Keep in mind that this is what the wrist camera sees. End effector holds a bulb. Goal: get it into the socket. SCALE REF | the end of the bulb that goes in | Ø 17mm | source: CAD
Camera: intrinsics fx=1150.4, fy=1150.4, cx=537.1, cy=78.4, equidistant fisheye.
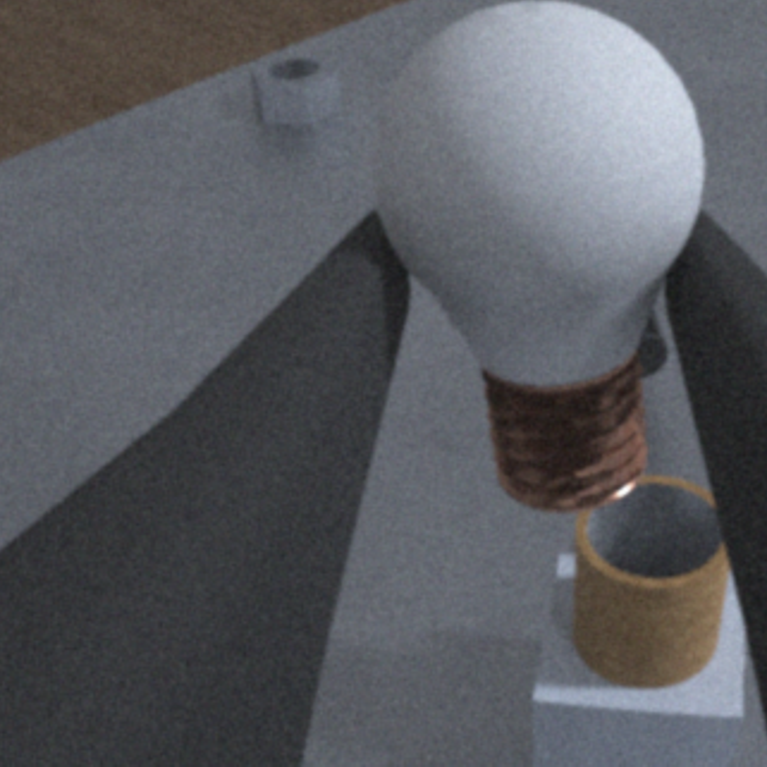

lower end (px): [572, 469]
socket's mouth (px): [655, 529]
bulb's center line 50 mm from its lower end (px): [522, 32]
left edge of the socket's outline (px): [587, 525]
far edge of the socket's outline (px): [656, 483]
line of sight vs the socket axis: 44.3 deg
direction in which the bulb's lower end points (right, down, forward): [0.10, 0.94, 0.31]
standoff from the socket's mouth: 22.0 mm
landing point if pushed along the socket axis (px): [569, 597]
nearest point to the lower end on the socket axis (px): [666, 401]
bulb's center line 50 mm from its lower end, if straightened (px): [581, 45]
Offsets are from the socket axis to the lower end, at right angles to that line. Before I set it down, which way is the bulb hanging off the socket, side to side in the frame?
Left
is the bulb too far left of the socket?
yes
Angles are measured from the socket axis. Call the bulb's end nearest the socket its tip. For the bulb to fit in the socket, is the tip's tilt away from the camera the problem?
No
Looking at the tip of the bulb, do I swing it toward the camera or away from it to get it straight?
Away
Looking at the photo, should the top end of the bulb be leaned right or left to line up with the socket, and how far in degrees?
Right, 6.5°
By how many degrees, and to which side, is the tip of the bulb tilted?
6.5° to the right
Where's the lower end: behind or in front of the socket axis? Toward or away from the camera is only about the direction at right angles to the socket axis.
in front
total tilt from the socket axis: 8.0 deg
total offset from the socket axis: 16.4 mm
